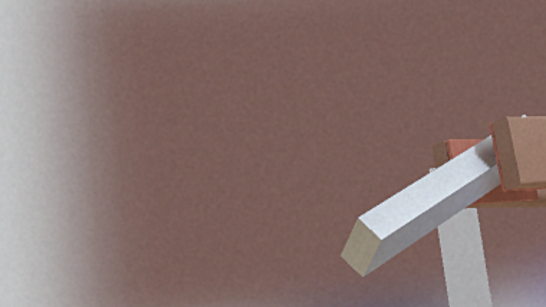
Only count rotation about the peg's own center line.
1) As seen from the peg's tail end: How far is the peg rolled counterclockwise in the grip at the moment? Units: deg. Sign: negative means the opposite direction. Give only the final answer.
-31
